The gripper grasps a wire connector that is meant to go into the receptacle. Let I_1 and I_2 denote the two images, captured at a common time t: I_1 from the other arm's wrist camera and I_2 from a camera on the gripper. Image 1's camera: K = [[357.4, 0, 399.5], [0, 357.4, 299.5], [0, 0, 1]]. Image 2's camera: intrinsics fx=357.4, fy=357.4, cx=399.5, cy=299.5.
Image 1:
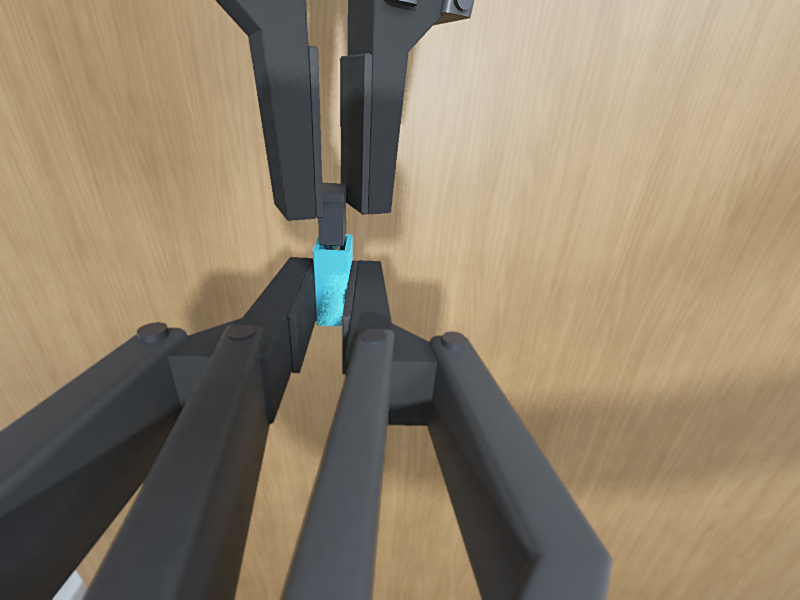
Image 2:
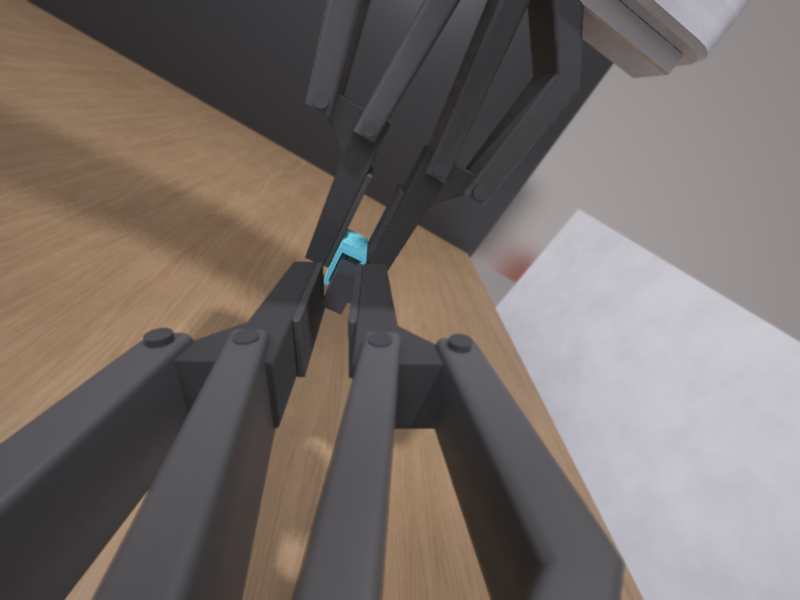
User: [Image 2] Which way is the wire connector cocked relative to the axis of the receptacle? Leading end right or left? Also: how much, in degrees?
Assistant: 0°
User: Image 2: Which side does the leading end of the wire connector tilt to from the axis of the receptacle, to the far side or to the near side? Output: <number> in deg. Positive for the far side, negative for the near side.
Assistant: 0
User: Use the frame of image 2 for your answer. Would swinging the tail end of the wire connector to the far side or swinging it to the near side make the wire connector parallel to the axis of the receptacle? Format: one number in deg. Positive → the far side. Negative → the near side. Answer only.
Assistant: 0
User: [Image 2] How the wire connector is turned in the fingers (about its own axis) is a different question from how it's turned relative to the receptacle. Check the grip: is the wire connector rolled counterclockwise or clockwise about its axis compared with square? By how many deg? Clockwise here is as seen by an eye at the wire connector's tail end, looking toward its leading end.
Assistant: Clockwise, 25°
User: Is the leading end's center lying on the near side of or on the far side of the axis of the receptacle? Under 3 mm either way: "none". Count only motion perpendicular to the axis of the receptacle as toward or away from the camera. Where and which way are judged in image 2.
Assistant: none
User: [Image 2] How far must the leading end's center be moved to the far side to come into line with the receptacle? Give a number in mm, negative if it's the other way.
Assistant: -1.5
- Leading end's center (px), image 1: (333, 238)
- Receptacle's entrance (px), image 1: (333, 242)
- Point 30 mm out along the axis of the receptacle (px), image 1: (331, 124)
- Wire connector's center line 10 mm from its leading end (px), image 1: (332, 204)
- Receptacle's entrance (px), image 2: (344, 271)
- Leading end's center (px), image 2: (343, 275)
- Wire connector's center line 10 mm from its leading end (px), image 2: (340, 288)
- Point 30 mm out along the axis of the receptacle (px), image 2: (334, 314)
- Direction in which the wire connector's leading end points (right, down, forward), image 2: [-0.05, -0.44, 0.89]
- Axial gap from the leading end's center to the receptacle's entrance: 0.4 mm
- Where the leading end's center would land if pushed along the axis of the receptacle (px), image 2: (343, 275)
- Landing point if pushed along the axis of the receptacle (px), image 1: (333, 240)
